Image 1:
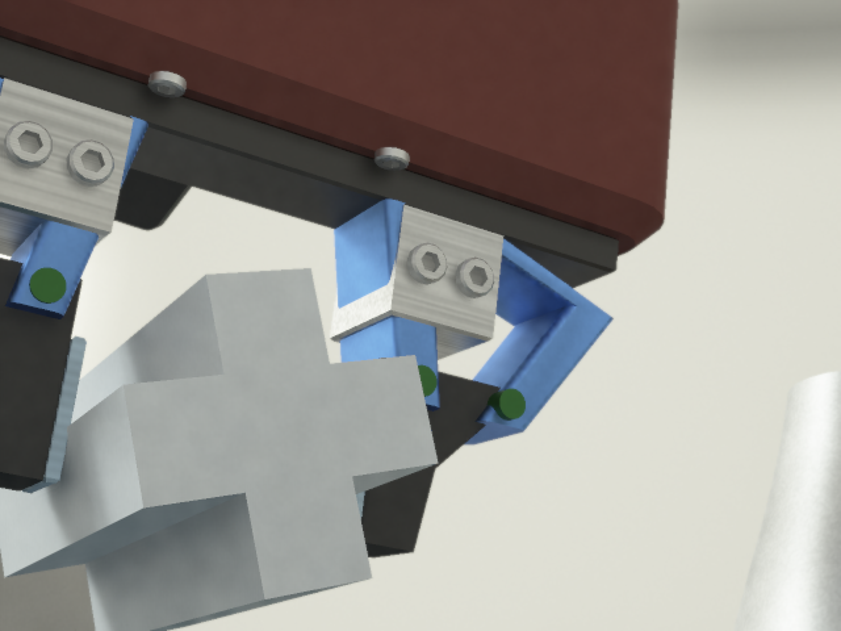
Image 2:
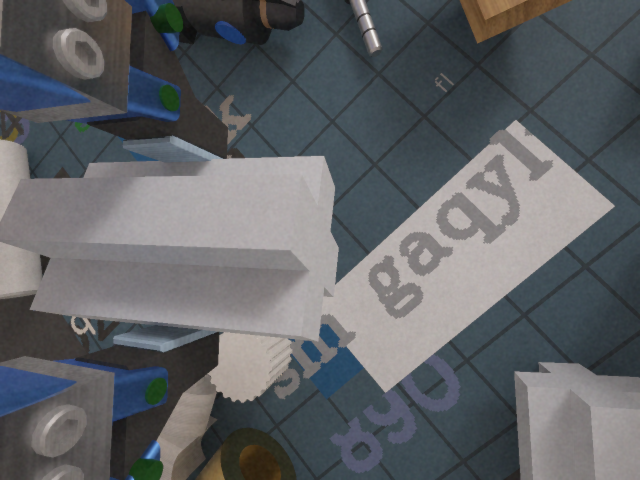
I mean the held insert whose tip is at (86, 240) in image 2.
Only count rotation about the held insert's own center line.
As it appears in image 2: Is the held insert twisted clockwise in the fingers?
yes
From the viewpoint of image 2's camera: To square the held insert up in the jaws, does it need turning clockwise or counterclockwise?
counterclockwise
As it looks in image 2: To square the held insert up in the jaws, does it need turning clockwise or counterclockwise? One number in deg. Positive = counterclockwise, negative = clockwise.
19
